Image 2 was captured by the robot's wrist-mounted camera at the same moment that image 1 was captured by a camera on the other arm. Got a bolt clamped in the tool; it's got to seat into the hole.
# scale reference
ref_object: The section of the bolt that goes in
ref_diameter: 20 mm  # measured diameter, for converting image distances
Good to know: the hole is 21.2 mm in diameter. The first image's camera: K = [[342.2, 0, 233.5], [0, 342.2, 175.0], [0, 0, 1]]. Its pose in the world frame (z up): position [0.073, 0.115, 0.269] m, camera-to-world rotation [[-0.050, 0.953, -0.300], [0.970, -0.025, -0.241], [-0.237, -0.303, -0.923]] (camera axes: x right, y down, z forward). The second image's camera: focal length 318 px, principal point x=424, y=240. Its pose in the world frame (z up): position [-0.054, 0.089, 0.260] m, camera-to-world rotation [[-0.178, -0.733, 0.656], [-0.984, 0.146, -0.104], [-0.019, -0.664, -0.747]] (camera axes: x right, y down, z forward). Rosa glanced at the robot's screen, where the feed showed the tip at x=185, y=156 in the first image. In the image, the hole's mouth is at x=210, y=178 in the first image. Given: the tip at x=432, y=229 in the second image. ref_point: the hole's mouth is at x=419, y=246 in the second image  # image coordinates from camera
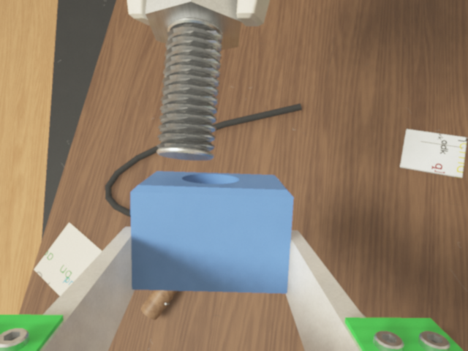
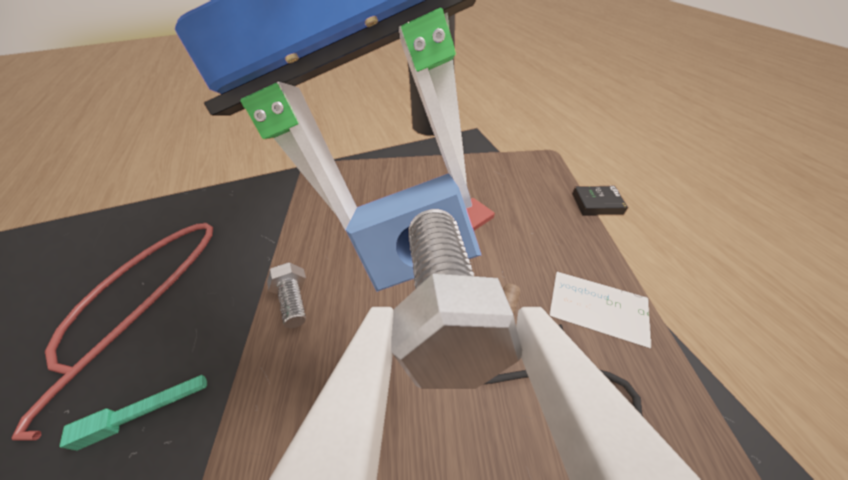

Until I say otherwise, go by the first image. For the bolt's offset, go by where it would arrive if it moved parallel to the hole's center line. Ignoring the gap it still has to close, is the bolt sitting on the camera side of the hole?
Yes
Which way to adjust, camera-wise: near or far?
Far.
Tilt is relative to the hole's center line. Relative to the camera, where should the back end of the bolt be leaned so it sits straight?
Toward the camera
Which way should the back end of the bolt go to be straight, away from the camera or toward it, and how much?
Toward the camera, 14 degrees.
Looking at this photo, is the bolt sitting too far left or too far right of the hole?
It's sitting too far left.
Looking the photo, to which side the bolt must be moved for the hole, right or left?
Right
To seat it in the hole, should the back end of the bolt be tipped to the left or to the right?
left
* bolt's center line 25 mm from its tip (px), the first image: x=191, y=85
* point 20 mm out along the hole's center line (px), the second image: x=422, y=266
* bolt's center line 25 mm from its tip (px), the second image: x=441, y=270
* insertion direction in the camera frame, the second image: [-0.05, -0.38, 0.93]
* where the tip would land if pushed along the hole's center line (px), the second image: x=430, y=222
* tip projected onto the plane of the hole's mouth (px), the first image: x=185, y=182
